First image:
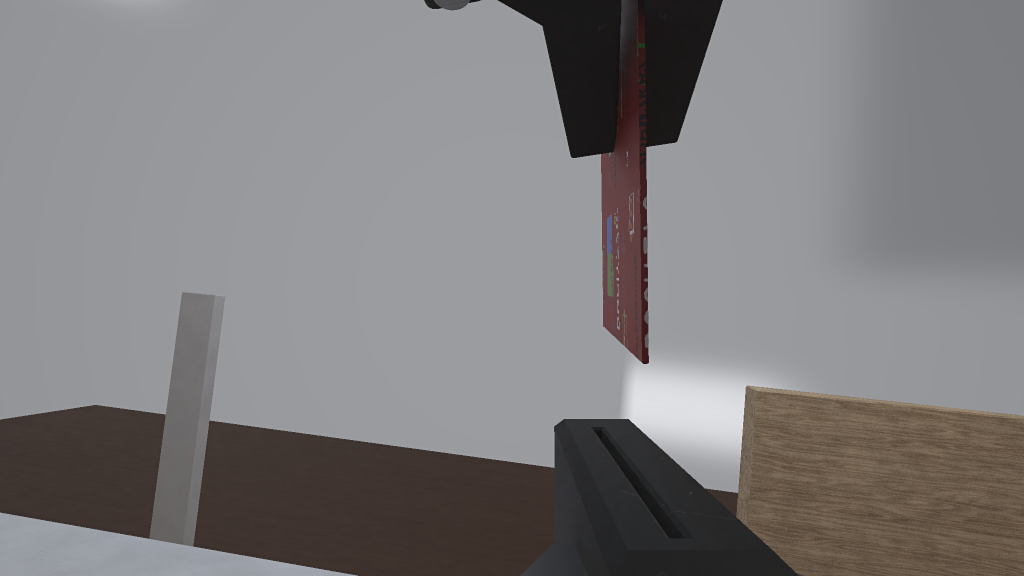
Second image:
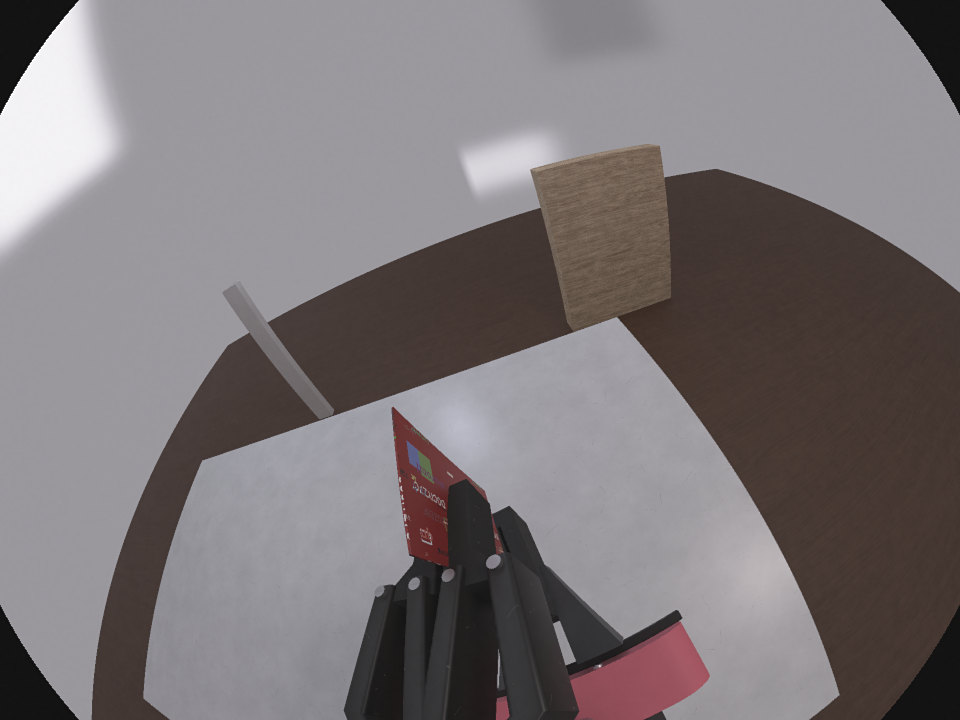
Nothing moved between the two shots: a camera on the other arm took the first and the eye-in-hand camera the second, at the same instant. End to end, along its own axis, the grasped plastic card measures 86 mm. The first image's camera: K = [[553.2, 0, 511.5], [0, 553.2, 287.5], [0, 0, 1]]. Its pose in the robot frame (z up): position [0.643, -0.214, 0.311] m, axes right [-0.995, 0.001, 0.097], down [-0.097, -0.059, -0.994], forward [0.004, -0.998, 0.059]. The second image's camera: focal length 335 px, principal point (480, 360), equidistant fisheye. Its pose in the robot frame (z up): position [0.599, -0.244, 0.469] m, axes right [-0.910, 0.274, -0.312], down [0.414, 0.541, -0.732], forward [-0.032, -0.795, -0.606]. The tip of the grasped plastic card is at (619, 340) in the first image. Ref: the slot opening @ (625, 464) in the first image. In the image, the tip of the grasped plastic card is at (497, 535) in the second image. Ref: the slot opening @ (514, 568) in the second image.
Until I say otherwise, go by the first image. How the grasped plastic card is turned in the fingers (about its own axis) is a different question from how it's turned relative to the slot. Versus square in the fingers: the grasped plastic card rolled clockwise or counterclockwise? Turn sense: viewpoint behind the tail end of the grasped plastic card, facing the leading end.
Counterclockwise
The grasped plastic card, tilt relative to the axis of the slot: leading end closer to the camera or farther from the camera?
Farther
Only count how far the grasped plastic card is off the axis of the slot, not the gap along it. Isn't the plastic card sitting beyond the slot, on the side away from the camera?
Yes
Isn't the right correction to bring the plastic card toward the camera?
Yes
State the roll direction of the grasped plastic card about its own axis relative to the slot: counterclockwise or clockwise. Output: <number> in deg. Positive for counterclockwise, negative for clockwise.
-4.0
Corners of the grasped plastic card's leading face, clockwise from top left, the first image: (603, 327), (607, 327), (647, 362), (640, 362)
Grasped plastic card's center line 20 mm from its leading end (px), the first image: (618, 230)
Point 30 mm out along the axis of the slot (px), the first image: (623, 269)
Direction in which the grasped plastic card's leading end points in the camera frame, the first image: [0.02, 1.00, 0.02]
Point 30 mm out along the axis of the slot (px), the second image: (494, 557)
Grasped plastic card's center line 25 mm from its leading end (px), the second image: (478, 523)
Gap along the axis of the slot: 18.1 mm
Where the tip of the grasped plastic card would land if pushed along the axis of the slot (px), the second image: (509, 544)
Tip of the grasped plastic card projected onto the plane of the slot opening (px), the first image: (620, 441)
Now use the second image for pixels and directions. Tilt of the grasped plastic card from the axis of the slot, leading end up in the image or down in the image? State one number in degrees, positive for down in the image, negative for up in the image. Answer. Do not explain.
-3.8
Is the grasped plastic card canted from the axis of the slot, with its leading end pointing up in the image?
Yes
